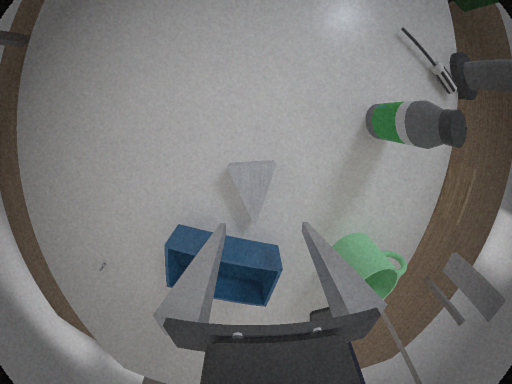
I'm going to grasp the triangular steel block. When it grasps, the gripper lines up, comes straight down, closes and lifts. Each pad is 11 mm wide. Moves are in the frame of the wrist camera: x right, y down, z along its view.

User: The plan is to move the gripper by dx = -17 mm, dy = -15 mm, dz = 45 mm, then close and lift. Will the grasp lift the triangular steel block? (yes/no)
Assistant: yes
